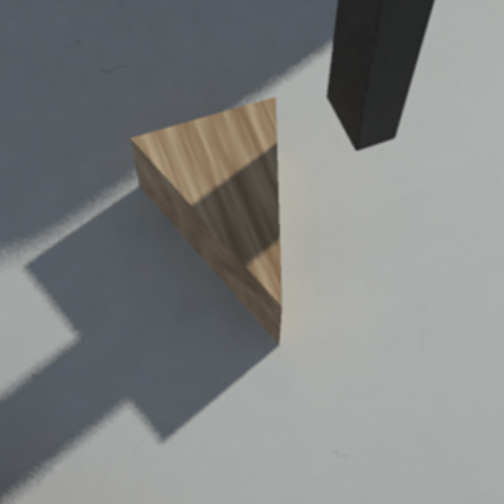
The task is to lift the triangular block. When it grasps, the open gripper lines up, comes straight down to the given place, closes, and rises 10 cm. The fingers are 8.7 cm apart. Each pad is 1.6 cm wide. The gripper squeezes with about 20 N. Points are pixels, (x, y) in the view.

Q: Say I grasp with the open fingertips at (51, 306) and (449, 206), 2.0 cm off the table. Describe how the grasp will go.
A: A finger catches its edge, and pushes it aside.
